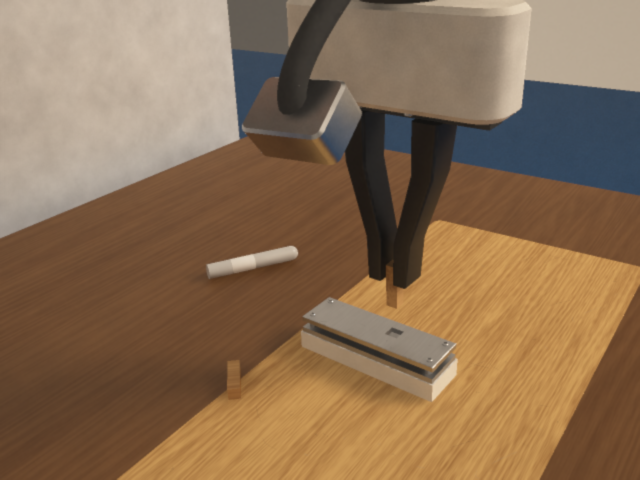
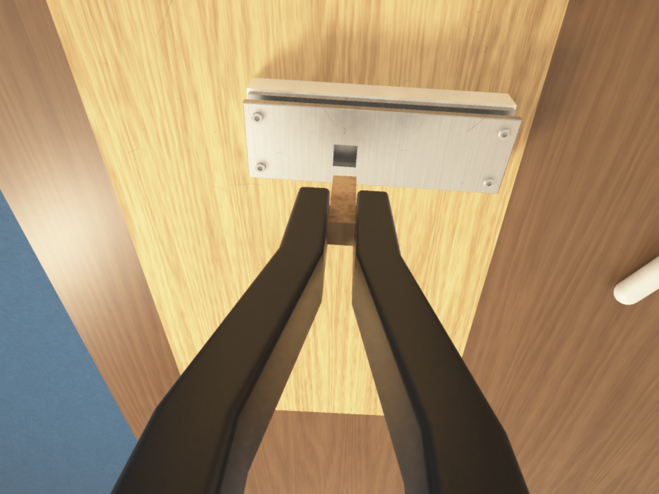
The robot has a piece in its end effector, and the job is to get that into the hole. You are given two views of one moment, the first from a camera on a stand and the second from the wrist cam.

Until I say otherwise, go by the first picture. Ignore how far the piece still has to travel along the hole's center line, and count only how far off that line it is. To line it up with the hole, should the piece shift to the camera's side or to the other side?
the camera's side
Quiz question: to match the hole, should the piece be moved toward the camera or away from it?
Toward it
